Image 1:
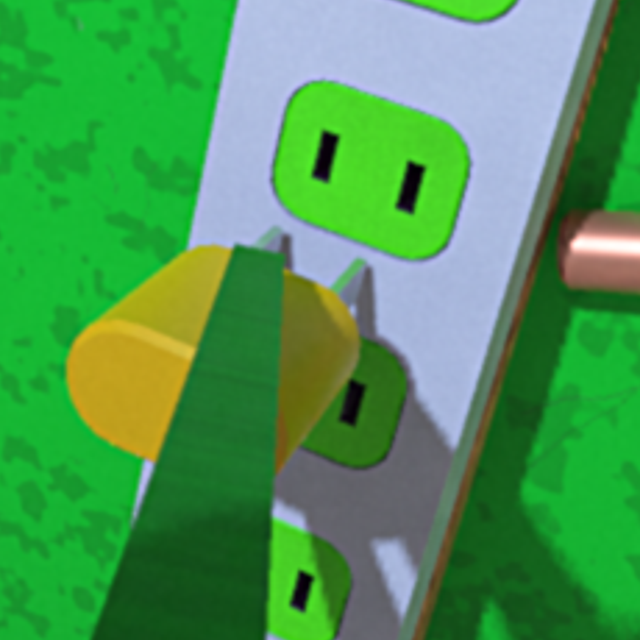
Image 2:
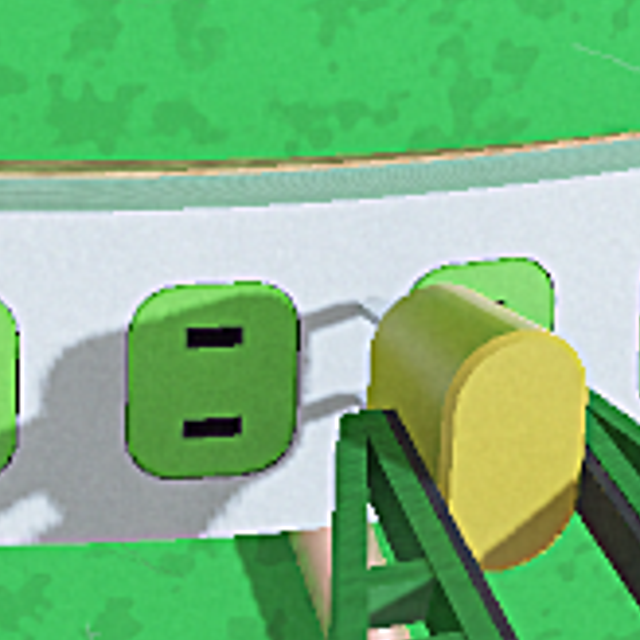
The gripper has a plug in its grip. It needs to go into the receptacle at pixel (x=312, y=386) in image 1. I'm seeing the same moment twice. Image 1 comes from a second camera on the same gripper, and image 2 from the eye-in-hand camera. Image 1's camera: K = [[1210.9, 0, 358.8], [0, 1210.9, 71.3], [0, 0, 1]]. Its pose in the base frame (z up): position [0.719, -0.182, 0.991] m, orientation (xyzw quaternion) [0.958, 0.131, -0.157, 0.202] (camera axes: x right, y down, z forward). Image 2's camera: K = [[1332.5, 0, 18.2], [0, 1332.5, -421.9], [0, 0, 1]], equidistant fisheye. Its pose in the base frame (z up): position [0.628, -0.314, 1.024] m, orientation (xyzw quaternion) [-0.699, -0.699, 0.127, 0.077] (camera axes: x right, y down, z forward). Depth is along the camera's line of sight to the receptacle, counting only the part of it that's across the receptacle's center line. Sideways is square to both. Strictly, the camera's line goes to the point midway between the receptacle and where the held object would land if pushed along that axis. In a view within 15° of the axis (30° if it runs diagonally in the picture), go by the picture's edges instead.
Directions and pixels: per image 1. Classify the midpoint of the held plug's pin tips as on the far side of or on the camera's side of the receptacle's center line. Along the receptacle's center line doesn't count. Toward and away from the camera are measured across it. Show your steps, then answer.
Image 1: tip at [316, 261], receptacle at [312, 386]
Image 2: tip at [378, 350], receptacle at [213, 383]
Let g be the gap along the axis, d the offset away from image 1's camera, and s the offset to the right in image 1
s ≈ -11.0 mm
In image 1 it looks -13.6 mm out along the axis: 0.59 g + 0.8 d + 0.04 s = -13.6
In image 2 it looks 7.7 mm out along the axis: 0.36 g - 0.73 d + 0.58 s = 7.7
Solving: g = 2.3 mm, d = -18.2 mm
=> camera's side

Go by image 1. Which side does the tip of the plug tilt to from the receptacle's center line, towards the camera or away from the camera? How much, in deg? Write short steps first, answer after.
If it were straight, the plug would be seen about 32° from end-on
It's seen about 31° from end-on
Its tail end leans 32 - 31 = 1° towards the camera, so its tip points away from the camera
=> away, 1°

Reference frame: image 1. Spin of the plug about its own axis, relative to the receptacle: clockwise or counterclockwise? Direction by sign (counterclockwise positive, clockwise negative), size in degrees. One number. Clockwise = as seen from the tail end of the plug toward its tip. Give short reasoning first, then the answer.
Across its tip, its midline runs from [270, 243] to [362, 279]
Matched to the receptacle, that would run from [270, 243] to [362, 279]
So it's rolled about 0°
=> 0

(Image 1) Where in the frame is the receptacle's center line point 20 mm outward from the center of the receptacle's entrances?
[257, 460]

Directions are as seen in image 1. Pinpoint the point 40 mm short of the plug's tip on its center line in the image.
[184, 396]

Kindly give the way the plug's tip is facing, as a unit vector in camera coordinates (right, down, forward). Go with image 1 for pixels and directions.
[0.33, -0.23, 0.92]

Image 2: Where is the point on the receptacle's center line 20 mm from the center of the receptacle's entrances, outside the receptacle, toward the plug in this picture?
[245, 433]

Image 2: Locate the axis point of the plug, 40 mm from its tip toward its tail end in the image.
[503, 447]

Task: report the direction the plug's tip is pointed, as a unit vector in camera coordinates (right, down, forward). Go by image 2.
[-0.06, 0.29, 0.96]

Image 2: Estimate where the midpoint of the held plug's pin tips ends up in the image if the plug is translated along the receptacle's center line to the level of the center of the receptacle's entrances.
[373, 345]

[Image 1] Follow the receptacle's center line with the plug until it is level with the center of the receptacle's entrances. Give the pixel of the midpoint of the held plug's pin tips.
[322, 255]

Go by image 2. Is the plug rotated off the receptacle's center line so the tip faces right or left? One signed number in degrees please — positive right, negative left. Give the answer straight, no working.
-1
